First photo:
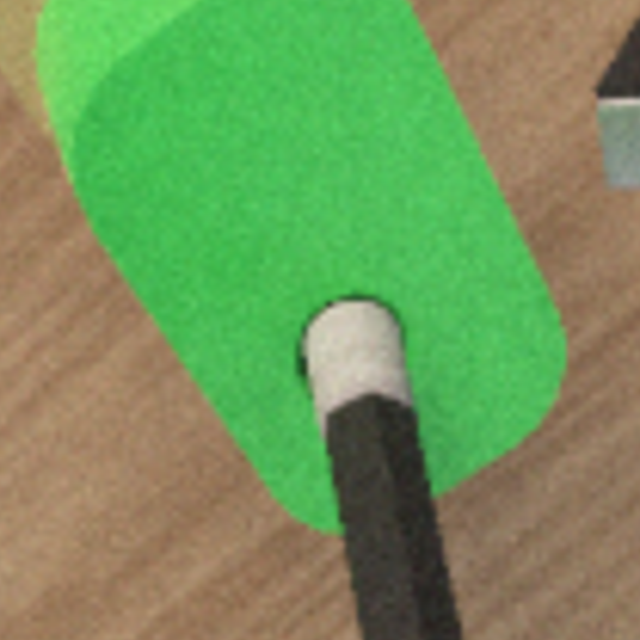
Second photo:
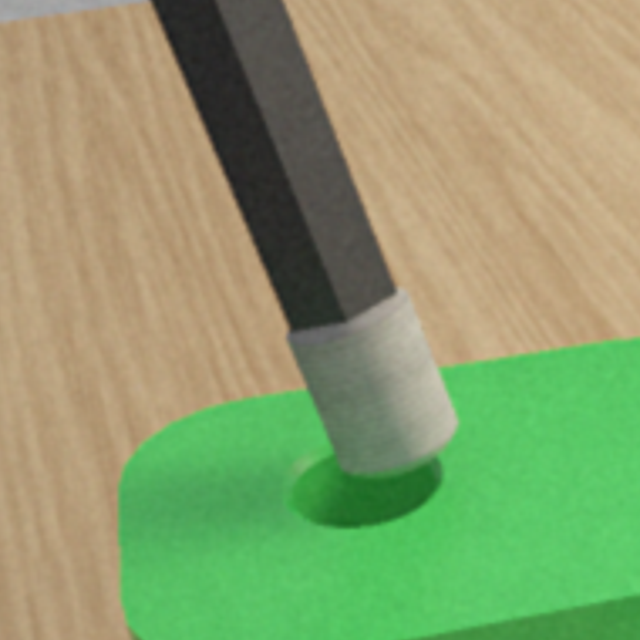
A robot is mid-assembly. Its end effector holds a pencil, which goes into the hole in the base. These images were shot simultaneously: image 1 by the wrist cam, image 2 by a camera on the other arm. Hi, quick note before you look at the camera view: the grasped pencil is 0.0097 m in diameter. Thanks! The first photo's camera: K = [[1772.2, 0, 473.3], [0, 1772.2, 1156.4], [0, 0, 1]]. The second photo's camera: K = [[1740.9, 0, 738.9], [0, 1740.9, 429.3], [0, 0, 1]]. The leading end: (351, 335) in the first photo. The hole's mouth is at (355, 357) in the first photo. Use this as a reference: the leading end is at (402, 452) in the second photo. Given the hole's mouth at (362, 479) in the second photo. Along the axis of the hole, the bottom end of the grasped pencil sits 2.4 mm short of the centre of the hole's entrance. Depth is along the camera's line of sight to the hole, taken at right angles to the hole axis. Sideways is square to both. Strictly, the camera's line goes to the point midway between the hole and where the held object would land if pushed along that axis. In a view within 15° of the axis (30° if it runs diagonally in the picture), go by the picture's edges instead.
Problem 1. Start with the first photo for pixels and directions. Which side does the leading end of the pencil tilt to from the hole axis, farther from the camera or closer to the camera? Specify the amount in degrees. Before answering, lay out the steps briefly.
Leading end at (351, 335)
30 mm back along its center line: (396, 561)
If it were straight, that would be at (425, 477)
The difference has a component of 65.7 px farther from the camera
At about 9.73 px/mm, that's 65.7 / 9.73 = 6.8 mm
Its tail end leans asin(6.8 / 30) = 13° that way, so its leading end points closer to the camera
Answer: Closer, 13°

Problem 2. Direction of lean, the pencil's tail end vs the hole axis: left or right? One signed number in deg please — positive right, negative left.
-12

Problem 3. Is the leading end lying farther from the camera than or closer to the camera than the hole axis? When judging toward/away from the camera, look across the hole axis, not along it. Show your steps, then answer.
The first photo: leading end at (351, 335), hole at (355, 357)
The second photo: leading end at (402, 452), hole at (362, 479)
Let g be the gap along the axis, d the offset away from the first photo's camera, and s the offset to the right in the first photo
s ≈ 0.6 mm
In the first photo it looks -1.9 mm out along the axis: 0.45 g + 0.89 d = -1.9
In the second photo it looks 1.6 mm out along the axis: 0.82 g + 0.01 d - 0.57 s = 1.6
Solving: g = 2.4 mm, d = -3.4 mm
Answer: Closer

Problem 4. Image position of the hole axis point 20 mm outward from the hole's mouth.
(402, 447)

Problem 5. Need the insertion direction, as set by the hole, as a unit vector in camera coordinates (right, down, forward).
[-0.27, -0.72, 0.64]

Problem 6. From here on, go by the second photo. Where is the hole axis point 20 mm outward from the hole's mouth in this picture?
(328, 257)

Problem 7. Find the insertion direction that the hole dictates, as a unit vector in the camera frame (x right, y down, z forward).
[0.00, 0.83, 0.56]

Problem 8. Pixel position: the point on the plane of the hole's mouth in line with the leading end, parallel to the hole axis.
(406, 478)

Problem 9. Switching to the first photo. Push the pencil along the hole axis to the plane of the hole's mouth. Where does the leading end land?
(345, 325)
